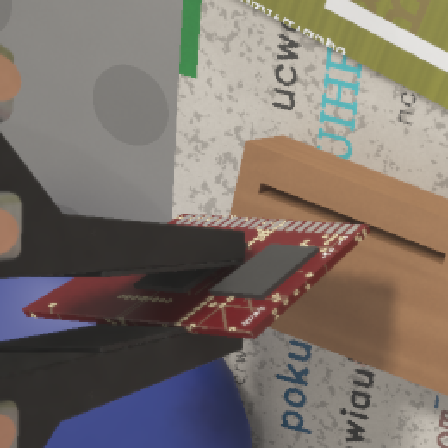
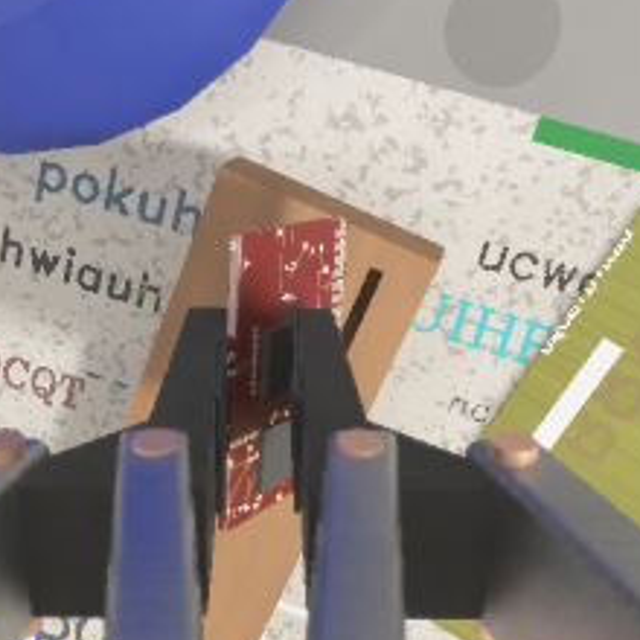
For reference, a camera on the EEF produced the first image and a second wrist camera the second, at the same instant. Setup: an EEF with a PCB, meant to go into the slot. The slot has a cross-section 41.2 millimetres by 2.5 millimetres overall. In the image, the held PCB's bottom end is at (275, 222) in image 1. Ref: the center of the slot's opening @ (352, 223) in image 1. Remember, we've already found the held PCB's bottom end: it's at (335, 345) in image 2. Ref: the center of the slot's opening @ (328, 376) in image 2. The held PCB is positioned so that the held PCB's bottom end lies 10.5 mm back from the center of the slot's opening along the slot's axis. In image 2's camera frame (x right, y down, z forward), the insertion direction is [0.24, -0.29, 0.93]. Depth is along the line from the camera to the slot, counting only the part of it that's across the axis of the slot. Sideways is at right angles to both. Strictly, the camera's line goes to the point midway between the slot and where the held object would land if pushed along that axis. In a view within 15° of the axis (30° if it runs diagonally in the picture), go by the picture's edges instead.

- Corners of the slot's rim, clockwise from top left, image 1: (261, 182), (445, 253), (442, 264), (258, 193)
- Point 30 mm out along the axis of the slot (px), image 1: (253, 266)
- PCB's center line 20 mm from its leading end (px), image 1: (192, 282)
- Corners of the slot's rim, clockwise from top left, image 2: (370, 266), (384, 272), (290, 477), (277, 471)
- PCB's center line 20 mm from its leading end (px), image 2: (270, 370)
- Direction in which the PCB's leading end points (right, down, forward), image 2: [0.51, -0.15, 0.85]
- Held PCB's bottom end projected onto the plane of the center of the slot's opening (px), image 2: (346, 325)
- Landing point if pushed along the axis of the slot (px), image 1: (308, 210)
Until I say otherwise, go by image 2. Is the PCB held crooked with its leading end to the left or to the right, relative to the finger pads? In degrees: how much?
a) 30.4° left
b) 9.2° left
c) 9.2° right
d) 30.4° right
d
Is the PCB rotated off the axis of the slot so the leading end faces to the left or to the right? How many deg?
17.6° right
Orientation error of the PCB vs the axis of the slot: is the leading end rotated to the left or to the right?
Right
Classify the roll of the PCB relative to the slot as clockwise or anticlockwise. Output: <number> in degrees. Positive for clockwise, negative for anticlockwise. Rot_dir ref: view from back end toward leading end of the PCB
-20.9
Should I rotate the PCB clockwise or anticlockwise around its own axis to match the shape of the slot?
Clockwise
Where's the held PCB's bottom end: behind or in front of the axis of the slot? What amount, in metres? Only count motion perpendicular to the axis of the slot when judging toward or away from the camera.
0.0096 m in front
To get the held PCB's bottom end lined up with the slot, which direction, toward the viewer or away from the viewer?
Away
